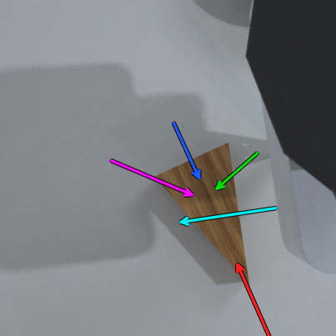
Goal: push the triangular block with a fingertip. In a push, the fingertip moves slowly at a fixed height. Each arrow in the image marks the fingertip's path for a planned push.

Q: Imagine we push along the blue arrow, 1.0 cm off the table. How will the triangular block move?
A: It slides along with almost no turn.

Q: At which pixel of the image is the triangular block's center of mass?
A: [210, 201]

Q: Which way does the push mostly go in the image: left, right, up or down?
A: down
